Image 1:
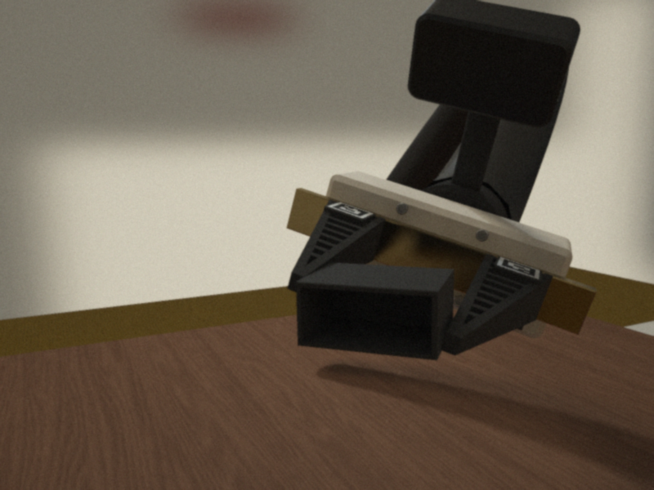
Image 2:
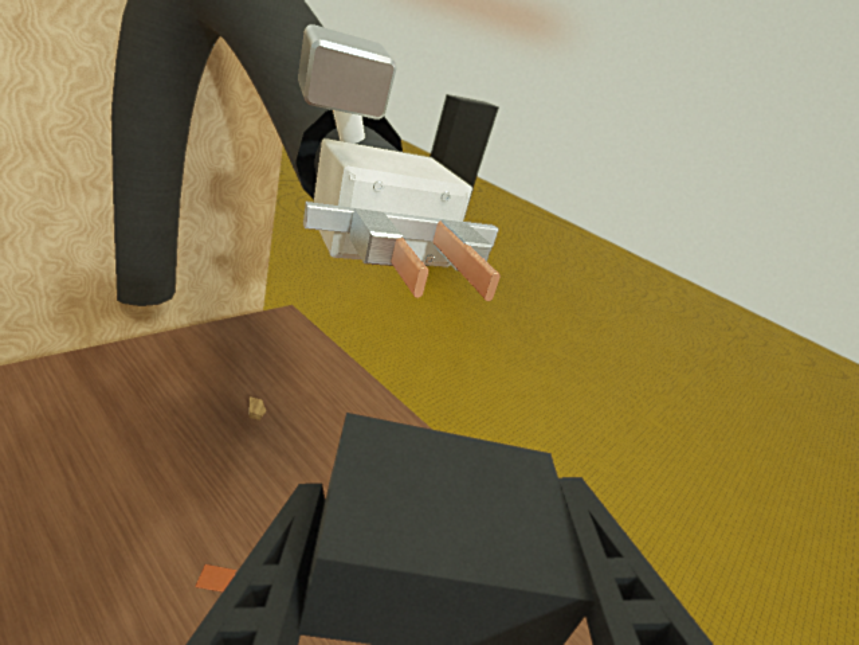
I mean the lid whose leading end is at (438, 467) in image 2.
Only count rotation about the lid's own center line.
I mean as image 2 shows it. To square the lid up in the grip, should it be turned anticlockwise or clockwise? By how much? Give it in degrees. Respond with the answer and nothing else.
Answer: anticlockwise, 17 deg

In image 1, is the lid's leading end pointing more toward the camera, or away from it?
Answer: toward

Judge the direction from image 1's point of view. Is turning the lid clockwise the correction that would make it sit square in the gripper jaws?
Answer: yes

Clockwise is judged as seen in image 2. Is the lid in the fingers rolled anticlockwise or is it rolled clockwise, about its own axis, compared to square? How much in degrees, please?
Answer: clockwise, 17 deg
